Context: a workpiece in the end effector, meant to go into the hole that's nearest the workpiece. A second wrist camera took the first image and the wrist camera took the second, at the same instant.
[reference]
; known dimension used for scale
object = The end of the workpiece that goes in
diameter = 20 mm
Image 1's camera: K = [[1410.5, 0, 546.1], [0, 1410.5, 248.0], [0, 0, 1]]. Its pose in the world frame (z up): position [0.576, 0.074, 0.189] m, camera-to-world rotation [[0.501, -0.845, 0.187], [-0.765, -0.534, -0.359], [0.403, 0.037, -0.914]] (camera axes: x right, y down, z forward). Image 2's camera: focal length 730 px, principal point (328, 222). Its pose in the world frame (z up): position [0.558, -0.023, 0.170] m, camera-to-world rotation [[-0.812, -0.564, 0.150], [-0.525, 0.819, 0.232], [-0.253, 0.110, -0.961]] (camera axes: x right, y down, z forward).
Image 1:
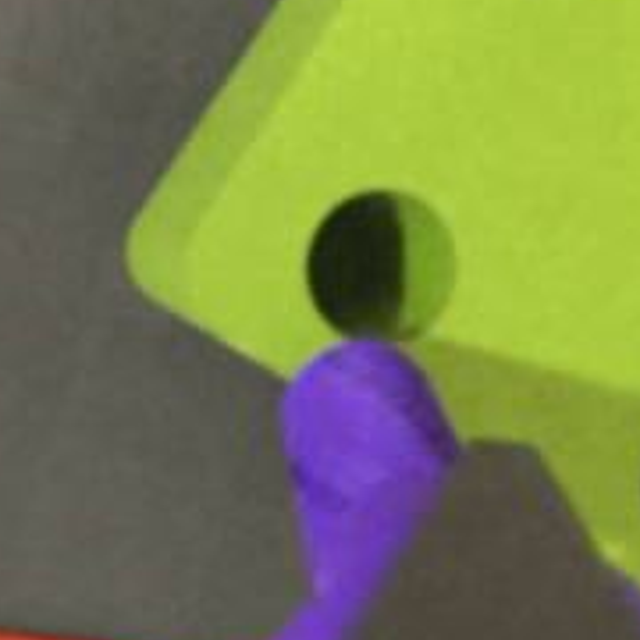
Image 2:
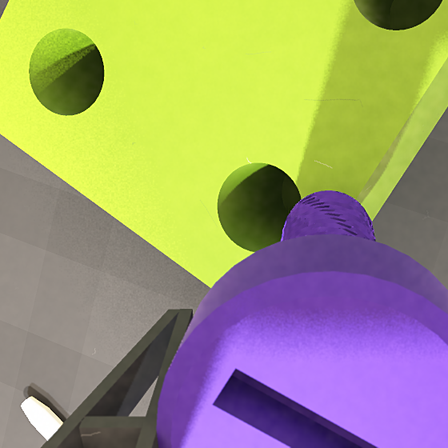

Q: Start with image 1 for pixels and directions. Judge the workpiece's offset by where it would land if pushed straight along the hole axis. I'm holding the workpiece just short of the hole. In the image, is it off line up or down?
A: down

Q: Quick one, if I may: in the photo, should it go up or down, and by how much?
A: Up, 18.3 mm

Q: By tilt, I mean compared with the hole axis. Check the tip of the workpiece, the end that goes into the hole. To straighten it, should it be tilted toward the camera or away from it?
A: Toward the camera

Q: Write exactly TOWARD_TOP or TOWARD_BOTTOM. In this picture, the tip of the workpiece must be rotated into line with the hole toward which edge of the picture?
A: TOWARD_BOTTOM

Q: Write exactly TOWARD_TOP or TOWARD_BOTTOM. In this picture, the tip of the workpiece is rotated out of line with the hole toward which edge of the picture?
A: TOWARD_TOP
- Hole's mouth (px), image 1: (383, 268)
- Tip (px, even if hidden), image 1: (359, 408)
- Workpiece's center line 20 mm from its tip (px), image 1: (381, 476)
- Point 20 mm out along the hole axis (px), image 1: (432, 276)
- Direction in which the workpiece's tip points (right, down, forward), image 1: [-0.25, -0.29, 0.92]
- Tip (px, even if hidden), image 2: (328, 232)
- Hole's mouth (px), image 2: (259, 208)
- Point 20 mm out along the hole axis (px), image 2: (225, 216)
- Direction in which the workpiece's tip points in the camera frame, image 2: [0.00, -0.26, 0.97]
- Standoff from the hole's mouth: 4.4 mm
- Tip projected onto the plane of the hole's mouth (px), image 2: (333, 229)
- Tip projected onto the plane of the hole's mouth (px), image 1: (349, 403)

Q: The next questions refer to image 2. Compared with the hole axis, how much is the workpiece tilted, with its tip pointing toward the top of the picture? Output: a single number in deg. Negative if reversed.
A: 12.8

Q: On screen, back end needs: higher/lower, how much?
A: Higher, 12.8°
